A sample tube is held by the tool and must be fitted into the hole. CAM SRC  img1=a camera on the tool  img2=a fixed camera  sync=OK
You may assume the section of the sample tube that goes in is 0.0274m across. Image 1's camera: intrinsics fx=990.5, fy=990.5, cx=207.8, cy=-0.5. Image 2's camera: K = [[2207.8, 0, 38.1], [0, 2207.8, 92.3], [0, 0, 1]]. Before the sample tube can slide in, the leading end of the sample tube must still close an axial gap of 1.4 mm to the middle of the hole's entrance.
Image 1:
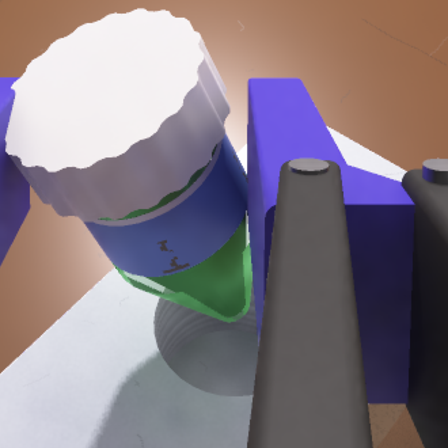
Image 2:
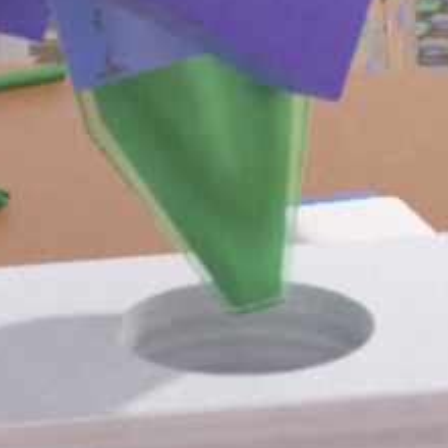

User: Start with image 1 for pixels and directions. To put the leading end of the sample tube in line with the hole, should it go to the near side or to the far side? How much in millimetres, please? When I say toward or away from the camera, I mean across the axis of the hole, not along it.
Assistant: Near side, 2 mm

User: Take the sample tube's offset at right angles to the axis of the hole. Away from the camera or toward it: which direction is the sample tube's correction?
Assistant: Toward the camera.
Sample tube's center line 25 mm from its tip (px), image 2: [198, 97]
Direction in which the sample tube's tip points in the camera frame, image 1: [0.36, 0.74, 0.57]

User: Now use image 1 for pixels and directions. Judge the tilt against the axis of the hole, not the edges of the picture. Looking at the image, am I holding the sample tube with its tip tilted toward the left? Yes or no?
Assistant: No

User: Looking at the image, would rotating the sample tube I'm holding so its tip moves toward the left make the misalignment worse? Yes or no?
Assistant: No
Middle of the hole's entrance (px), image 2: [244, 324]
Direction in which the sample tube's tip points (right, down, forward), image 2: [0.27, 0.96, -0.02]
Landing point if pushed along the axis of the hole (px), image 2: [258, 318]
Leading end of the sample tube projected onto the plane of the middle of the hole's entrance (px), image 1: [232, 310]
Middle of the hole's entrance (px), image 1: [233, 321]
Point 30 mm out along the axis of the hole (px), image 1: [235, 220]
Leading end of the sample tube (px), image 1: [232, 305]
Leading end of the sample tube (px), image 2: [258, 307]
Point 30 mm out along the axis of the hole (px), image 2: [236, 71]

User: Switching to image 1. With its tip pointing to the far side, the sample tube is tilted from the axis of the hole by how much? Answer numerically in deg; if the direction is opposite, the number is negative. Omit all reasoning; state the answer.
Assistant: -1

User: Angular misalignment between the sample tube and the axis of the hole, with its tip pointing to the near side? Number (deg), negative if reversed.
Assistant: 1
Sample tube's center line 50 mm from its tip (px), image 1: [125, 127]

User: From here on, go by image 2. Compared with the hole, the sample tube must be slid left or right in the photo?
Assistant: Left

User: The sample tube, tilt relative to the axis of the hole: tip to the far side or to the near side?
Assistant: Near side
